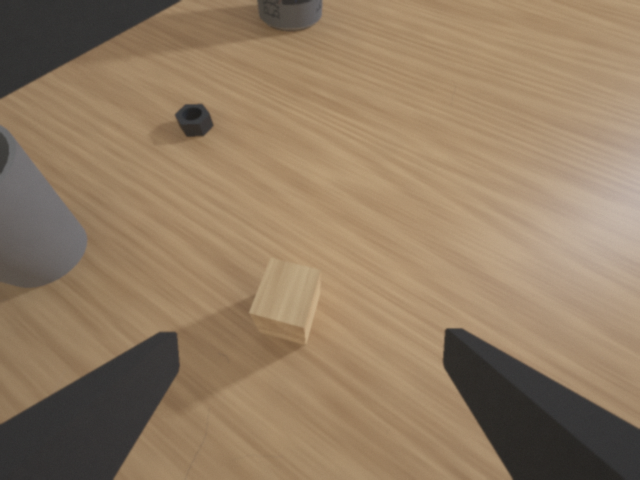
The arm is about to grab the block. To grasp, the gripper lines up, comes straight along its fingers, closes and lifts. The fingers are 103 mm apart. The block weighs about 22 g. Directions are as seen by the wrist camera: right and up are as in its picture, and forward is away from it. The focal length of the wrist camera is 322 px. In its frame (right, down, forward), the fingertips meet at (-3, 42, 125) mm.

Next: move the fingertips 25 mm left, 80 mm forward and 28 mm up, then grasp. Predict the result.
It's held firmly, and lifts cleanly.
